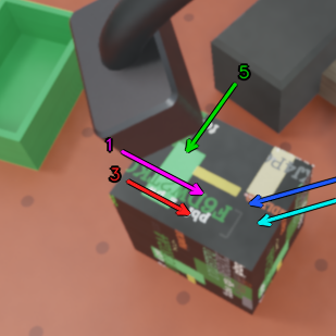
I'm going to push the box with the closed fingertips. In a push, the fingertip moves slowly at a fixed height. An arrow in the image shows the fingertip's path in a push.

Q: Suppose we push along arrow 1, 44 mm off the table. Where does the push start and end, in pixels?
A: From (122, 151) to (201, 192)

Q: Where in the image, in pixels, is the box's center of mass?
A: (216, 211)

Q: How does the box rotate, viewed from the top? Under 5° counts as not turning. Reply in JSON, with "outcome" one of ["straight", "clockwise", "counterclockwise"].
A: {"outcome": "straight"}
